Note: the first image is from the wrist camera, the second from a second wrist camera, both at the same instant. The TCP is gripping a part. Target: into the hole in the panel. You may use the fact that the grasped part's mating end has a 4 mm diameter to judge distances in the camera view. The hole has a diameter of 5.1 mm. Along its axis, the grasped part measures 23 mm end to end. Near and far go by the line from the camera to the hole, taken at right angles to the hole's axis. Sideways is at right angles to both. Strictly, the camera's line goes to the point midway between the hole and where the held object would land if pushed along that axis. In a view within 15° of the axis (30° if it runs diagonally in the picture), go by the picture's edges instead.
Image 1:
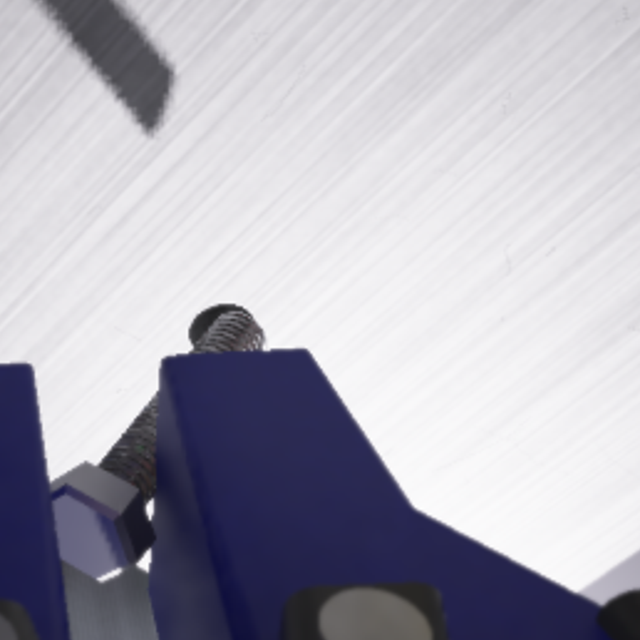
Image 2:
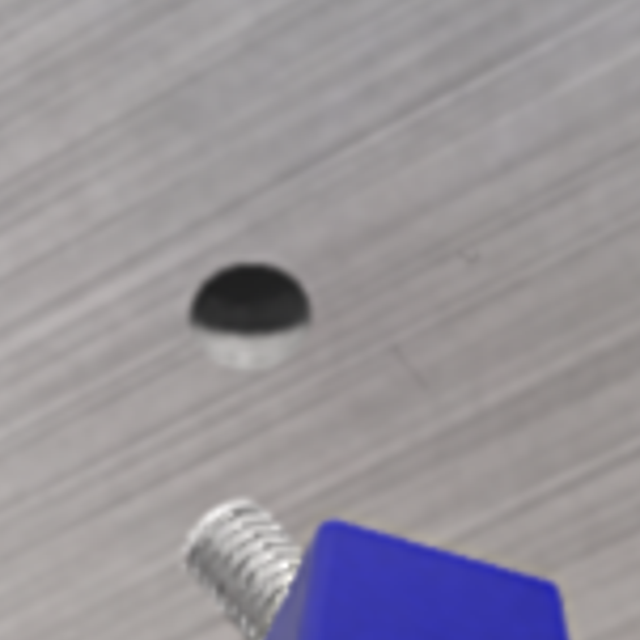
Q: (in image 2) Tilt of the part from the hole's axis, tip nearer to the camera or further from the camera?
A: Nearer
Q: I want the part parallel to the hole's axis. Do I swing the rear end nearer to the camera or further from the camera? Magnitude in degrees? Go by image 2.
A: 15 degrees nearer
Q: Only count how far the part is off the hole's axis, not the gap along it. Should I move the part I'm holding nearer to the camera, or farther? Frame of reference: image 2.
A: I should move it nearer.
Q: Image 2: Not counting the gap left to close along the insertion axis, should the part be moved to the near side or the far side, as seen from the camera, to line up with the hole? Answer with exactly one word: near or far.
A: near
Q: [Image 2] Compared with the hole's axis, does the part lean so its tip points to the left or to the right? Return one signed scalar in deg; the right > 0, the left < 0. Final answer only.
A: -32
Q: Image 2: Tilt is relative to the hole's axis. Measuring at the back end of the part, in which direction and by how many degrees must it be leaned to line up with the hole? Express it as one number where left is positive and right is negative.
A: +32°
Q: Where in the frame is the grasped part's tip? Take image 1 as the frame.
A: x=240, y=334
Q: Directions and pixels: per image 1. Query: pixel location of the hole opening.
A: x=221, y=330
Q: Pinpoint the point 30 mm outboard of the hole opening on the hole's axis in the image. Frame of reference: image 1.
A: x=321, y=638
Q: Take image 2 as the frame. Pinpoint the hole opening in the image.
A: x=250, y=316
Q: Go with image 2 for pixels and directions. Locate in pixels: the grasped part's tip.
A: x=222, y=536
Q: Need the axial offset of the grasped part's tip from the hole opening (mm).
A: 7.9
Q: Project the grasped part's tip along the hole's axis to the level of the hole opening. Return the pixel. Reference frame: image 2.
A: x=218, y=431
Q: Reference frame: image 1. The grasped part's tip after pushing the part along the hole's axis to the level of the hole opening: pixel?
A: x=218, y=269
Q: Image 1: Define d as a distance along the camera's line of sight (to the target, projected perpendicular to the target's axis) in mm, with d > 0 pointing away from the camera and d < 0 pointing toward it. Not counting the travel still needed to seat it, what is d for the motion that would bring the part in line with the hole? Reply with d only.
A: 5.6
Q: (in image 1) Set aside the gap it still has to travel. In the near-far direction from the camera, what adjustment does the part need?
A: Move it farther from the camera.
